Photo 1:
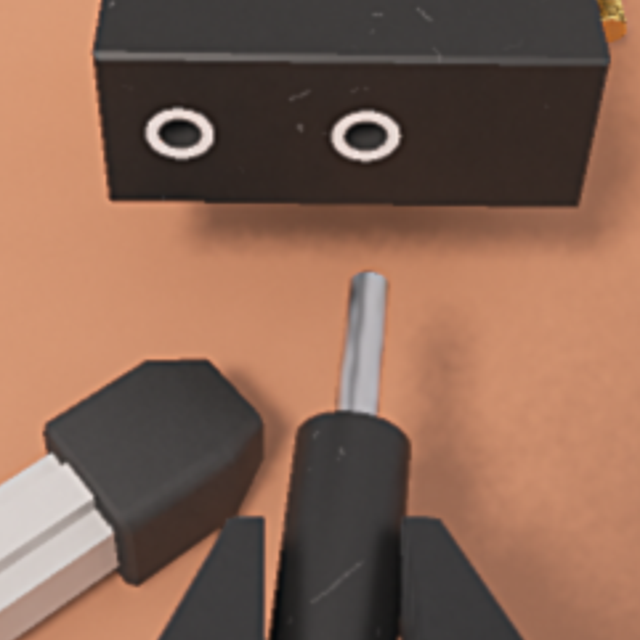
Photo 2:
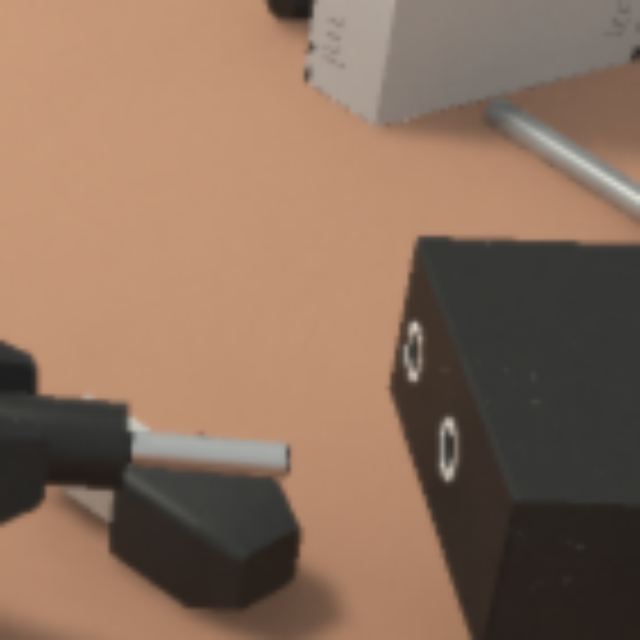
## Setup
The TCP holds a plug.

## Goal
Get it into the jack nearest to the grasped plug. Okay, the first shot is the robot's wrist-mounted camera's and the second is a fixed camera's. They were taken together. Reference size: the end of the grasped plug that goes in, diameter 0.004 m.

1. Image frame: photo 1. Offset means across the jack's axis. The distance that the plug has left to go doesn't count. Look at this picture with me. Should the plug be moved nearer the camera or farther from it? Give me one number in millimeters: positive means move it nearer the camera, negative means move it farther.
+2.6 mm

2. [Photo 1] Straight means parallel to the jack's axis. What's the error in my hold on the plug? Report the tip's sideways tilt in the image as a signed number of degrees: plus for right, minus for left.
7°

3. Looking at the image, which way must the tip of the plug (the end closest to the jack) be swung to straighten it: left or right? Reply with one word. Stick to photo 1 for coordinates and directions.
left
